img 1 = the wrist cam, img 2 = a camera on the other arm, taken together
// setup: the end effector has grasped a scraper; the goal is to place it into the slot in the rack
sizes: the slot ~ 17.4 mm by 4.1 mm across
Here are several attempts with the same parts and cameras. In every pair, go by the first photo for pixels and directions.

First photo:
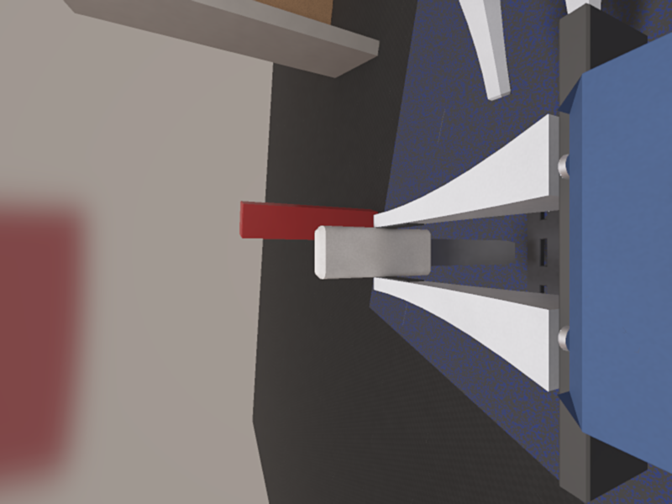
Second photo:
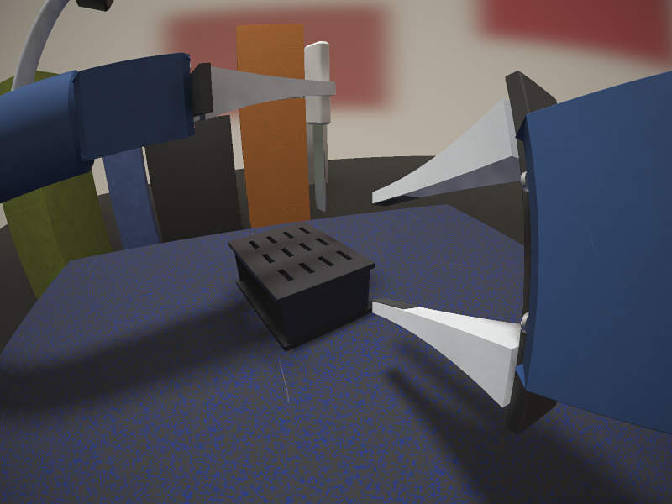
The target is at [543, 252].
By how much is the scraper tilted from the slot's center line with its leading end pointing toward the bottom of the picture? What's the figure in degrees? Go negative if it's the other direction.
0.0
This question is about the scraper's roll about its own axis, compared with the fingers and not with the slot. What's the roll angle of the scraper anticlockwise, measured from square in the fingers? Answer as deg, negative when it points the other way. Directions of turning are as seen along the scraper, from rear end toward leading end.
0.0

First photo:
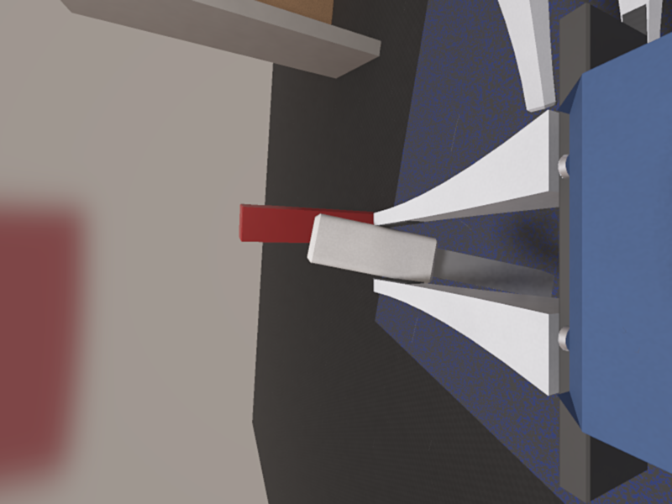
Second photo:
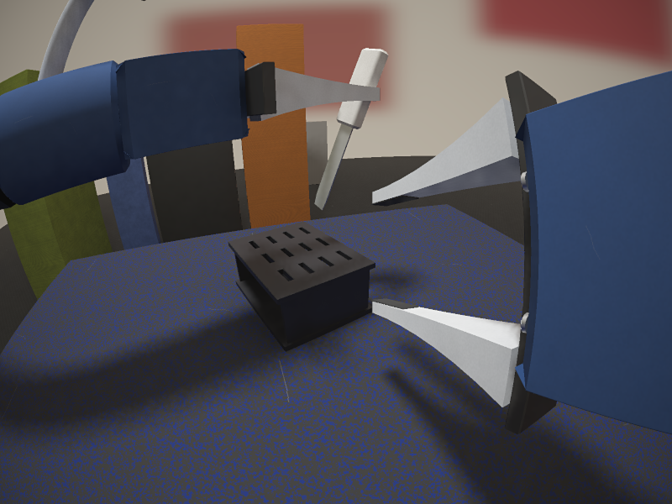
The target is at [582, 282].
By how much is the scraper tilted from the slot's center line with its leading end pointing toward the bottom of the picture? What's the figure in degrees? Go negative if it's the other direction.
13.8
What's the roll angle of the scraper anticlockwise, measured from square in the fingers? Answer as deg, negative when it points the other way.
1.7

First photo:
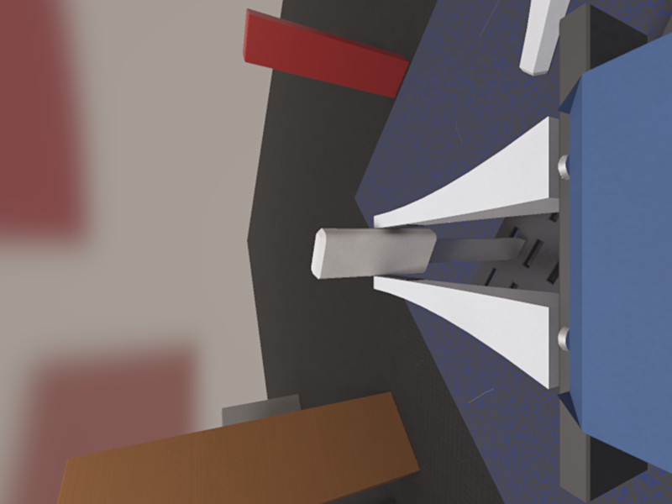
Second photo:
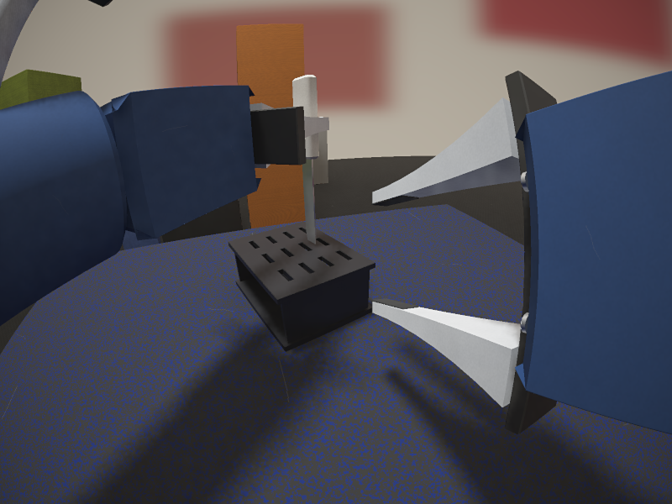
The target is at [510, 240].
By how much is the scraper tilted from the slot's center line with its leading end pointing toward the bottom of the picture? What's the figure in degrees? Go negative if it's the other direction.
-1.7
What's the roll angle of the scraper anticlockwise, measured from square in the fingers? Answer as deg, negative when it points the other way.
-30.0

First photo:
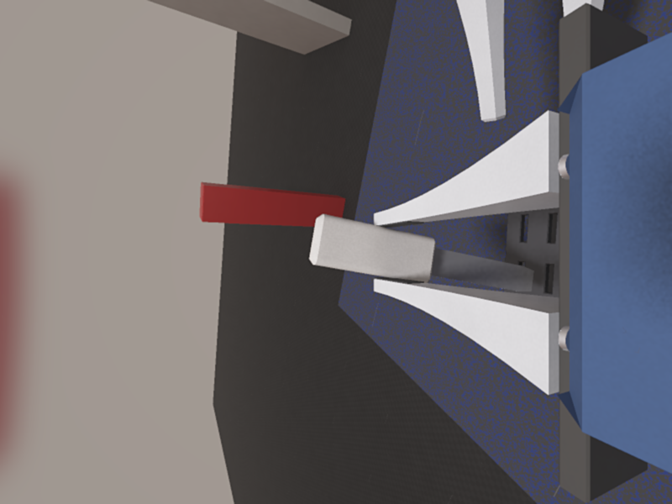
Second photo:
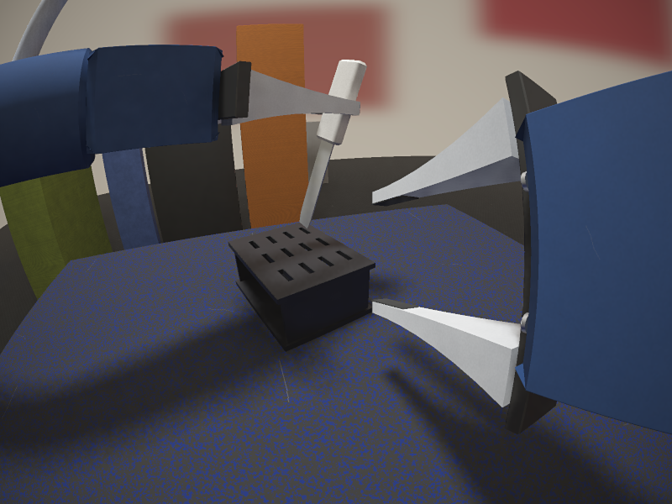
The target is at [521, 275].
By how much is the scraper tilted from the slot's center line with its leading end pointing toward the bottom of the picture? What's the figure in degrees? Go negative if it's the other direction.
12.6
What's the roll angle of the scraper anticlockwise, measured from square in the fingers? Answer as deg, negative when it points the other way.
1.3
